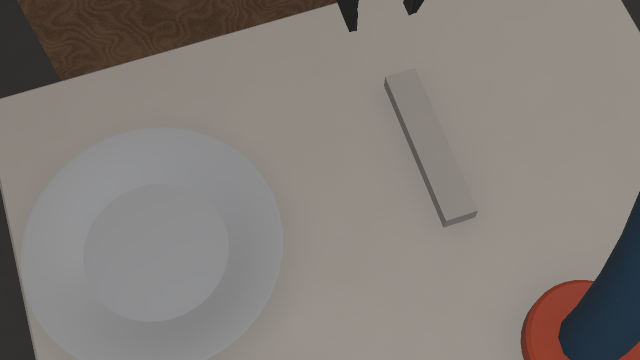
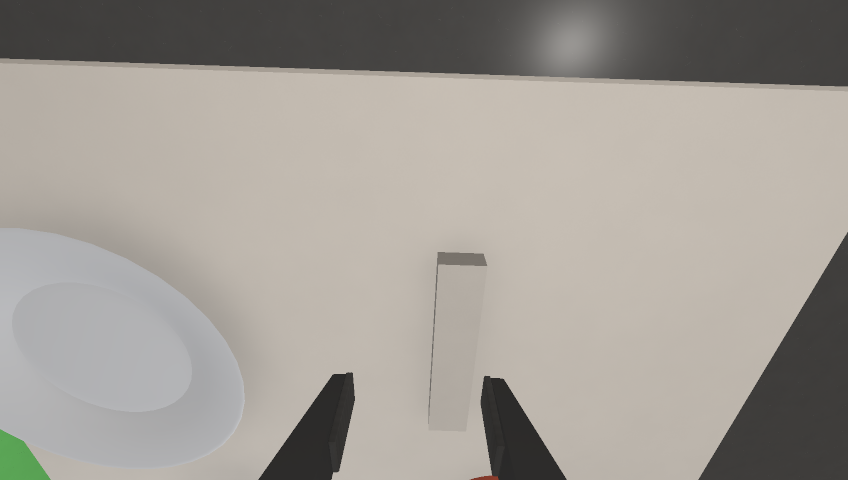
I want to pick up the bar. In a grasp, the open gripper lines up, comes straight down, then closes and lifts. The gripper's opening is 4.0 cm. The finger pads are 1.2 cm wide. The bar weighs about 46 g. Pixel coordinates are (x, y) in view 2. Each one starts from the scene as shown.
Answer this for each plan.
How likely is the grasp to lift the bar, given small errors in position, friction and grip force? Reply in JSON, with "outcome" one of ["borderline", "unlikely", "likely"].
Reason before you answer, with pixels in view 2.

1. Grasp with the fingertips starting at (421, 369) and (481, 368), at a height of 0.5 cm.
Way in: clear.
The fingers overlap it by 1.0 cm from their tips.
Width at the pads: 2.6 cm
Once gripped, the pads press on it head-on.
Weight: about 46 g
Center of mass: (453, 350), 1.8 cm horizontally from the middle of where it's gripped
The pads can hold that.
Answer: {"outcome": "likely"}

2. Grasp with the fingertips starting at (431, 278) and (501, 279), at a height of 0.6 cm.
Way in: clear.
The fingers overlap it by 0.8 cm from their tips.
Width at the pads: 2.6 cm
Once gripped, the pads press on it head-on.
Weight: about 46 g
Center of mass: (453, 350), 5.3 cm horizontally from the middle of where it's gripped
The pads can hold that.
Answer: {"outcome": "likely"}

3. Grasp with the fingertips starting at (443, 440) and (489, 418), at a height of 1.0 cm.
Way in: clear.
The fingers overlap it by 0.5 cm from their tips.
They meet a corner or a slope.
That's too steep for friction to hold.
Answer: {"outcome": "unlikely"}
